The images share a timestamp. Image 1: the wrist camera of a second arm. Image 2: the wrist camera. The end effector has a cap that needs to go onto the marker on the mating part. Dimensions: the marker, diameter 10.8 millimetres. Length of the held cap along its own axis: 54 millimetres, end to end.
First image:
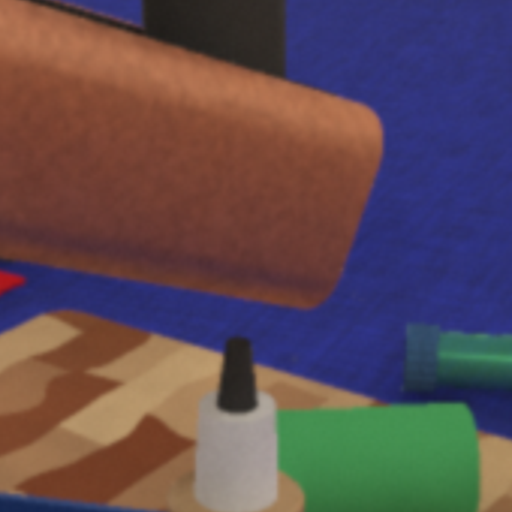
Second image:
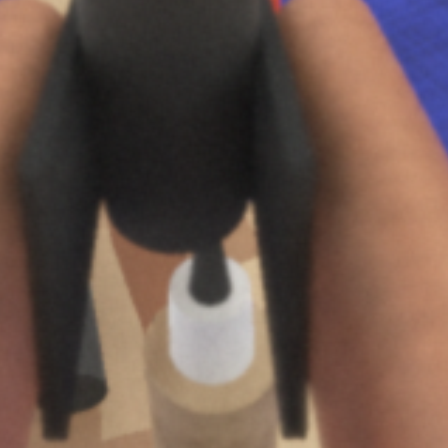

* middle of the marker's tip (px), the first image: (238, 341)
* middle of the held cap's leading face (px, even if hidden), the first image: (222, 263)
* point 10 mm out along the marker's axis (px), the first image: (239, 264)
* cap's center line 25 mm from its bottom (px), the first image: (215, 55)
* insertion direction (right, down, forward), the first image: [-0.01, 0.87, 0.50]
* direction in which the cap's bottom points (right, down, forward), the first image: [0.03, 0.84, 0.54]
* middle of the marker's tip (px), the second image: (208, 243)
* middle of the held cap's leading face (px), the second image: (176, 193)
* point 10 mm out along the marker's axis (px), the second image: (206, 186)
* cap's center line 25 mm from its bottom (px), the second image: (169, 26)
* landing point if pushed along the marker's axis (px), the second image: (179, 245)
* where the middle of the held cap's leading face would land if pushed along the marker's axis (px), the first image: (221, 332)

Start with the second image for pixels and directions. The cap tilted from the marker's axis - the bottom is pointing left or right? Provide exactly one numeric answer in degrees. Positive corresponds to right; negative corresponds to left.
-1

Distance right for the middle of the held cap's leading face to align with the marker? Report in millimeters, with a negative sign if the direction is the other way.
+3.3

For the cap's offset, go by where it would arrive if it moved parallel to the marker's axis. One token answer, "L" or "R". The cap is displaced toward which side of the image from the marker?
L

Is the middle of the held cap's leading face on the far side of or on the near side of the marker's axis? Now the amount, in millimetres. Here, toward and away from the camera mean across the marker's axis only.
near side, 0.2 mm

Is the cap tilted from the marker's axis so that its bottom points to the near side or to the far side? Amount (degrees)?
far side, 3°

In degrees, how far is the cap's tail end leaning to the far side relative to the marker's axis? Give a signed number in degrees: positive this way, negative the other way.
-3
